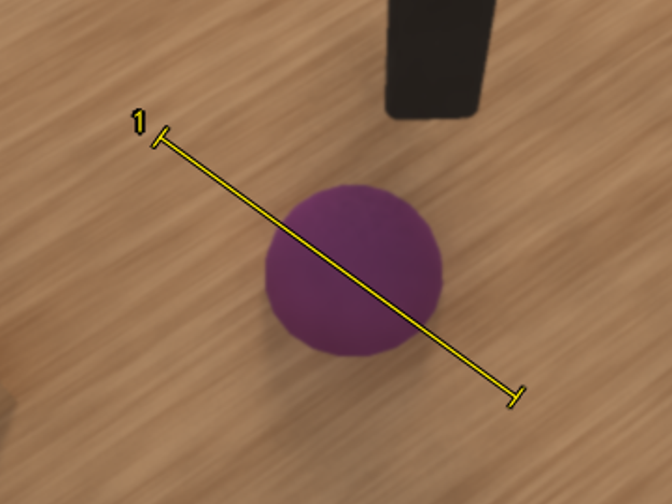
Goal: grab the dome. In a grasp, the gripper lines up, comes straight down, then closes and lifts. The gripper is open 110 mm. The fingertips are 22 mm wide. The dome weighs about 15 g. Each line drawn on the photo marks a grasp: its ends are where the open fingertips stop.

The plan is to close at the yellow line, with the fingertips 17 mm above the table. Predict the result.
It slips out of the fingers as they lift.
